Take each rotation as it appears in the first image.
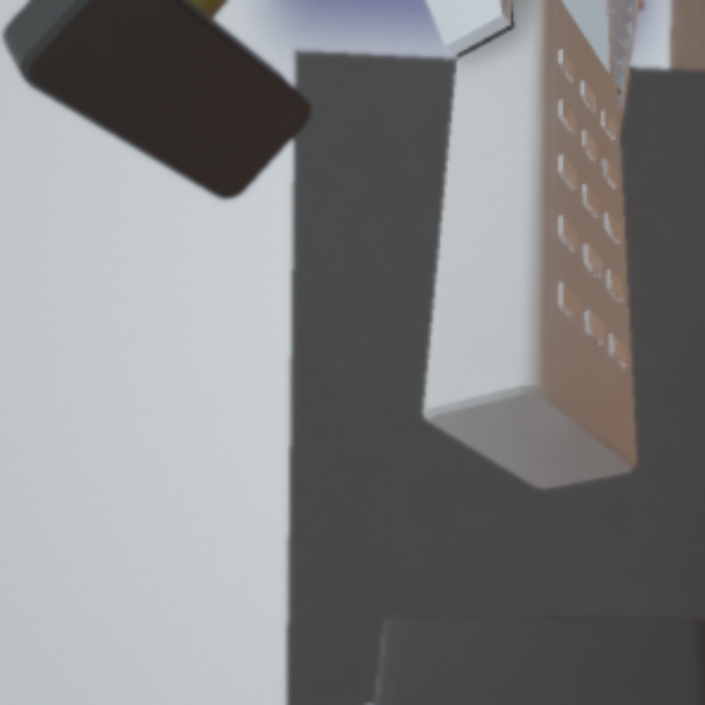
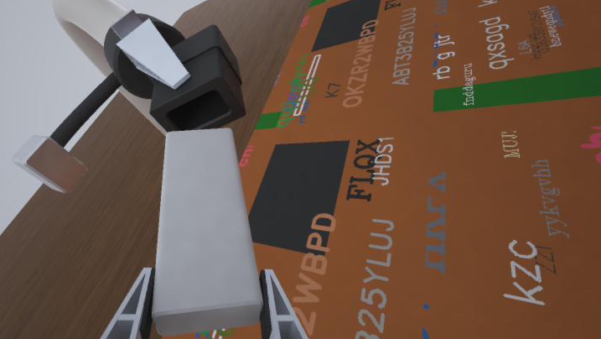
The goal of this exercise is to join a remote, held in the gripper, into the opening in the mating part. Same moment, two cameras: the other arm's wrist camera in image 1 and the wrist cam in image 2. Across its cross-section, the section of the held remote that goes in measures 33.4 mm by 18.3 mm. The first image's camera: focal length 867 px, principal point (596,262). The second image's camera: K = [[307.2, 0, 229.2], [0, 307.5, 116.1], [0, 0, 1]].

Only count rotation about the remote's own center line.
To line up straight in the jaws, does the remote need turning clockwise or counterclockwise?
counterclockwise
